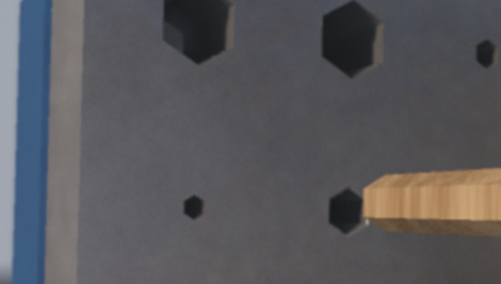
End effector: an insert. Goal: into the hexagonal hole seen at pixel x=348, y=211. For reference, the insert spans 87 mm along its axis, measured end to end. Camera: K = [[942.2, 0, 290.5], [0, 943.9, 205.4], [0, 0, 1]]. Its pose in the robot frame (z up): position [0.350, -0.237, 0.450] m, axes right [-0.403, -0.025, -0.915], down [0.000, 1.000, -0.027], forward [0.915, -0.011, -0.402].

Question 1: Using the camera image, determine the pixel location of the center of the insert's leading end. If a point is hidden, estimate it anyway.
[383, 203]

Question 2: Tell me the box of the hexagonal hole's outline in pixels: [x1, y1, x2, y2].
[330, 189, 367, 233]

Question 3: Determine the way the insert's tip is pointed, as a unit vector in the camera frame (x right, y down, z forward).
[-0.40, 0.00, 0.92]

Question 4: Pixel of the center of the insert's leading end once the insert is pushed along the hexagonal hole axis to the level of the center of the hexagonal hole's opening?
[295, 203]

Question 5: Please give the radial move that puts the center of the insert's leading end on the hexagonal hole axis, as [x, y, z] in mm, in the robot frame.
[0.0, 1.5, -13.3]

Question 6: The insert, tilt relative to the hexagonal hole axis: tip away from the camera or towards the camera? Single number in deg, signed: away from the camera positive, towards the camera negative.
0

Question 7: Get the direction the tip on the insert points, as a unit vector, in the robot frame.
[1.00, 0.00, 0.00]

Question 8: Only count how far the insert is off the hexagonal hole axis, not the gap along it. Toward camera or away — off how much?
13.3 mm toward the camera.

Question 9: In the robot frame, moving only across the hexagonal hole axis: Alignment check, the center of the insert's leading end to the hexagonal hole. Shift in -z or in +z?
-z

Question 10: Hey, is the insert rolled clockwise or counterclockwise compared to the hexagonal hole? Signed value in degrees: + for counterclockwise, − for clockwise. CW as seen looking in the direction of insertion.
2
